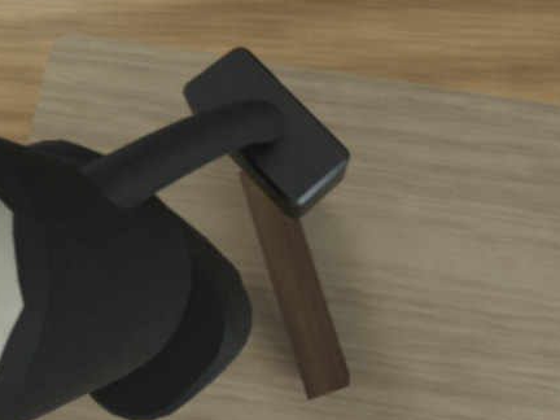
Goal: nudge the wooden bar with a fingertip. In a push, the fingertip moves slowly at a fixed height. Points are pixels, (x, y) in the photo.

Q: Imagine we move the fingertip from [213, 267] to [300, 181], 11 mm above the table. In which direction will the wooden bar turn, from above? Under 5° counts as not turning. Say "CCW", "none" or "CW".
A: CW
